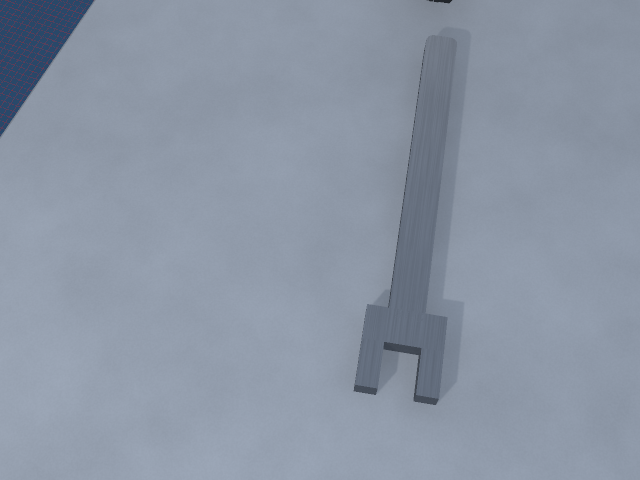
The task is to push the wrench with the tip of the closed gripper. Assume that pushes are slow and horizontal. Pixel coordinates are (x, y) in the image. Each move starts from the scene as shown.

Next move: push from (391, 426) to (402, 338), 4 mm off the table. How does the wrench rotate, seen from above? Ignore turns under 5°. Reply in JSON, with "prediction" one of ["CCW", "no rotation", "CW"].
{"prediction": "no rotation"}

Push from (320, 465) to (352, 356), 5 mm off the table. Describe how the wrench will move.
It slides along with almost no turn.

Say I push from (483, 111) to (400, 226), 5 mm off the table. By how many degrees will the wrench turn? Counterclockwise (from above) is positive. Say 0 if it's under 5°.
10

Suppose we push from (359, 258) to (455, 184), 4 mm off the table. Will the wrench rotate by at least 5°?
No.

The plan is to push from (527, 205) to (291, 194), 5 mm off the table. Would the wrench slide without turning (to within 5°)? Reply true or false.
false

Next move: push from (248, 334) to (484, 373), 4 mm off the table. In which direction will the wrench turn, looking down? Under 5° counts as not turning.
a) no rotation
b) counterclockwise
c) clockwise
b
